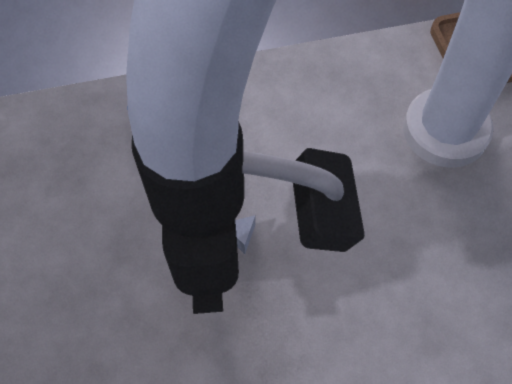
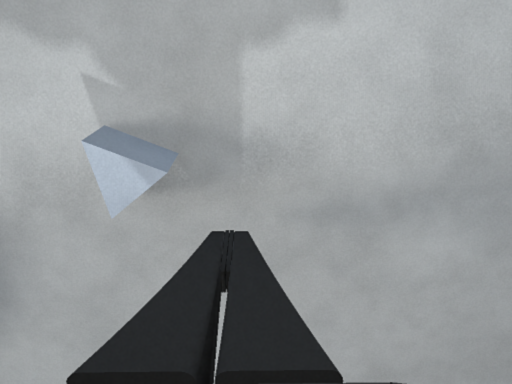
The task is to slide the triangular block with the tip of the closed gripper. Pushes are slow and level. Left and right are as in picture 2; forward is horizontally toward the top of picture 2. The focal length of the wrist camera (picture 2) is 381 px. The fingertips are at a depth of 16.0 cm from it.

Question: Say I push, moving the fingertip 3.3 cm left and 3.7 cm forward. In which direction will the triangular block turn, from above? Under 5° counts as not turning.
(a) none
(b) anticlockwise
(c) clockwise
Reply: b
